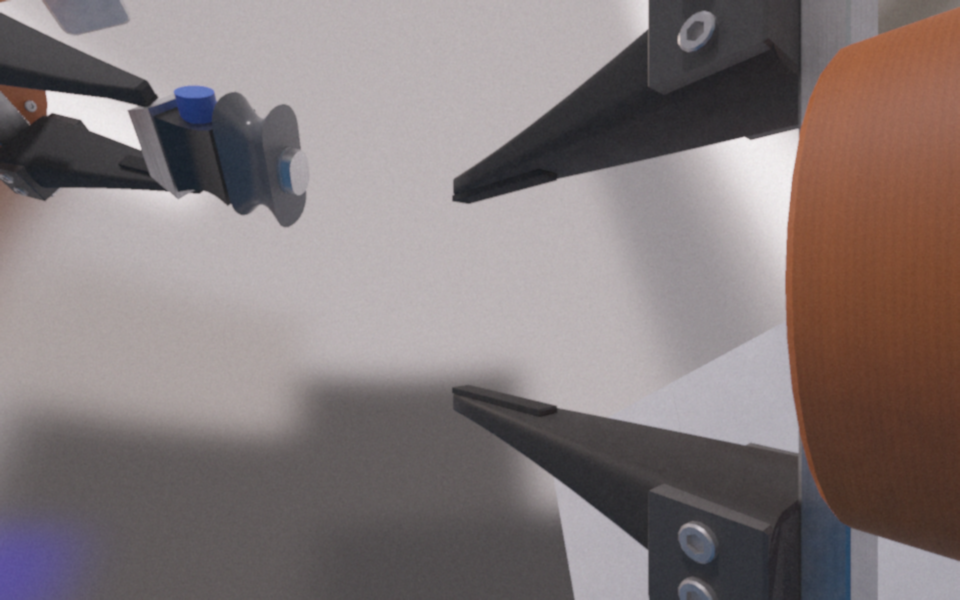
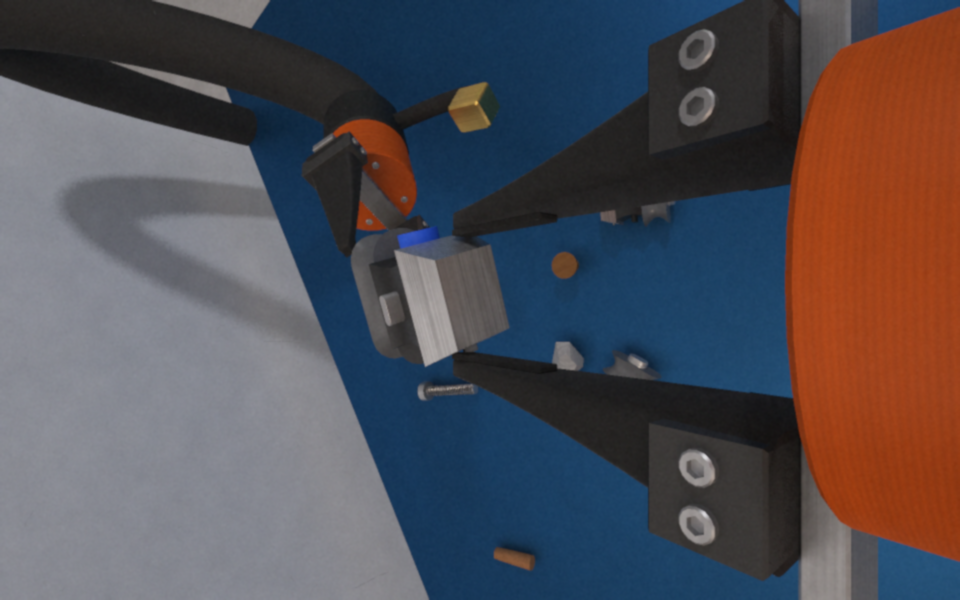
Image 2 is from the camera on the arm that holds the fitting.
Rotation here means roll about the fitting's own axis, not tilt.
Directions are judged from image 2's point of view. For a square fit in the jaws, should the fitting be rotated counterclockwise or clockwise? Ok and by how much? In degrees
clockwise, 17 degrees

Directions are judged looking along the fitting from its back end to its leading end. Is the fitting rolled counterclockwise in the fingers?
yes

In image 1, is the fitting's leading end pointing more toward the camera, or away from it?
toward

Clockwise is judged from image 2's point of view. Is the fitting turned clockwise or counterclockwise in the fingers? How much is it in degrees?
counterclockwise, 17 degrees
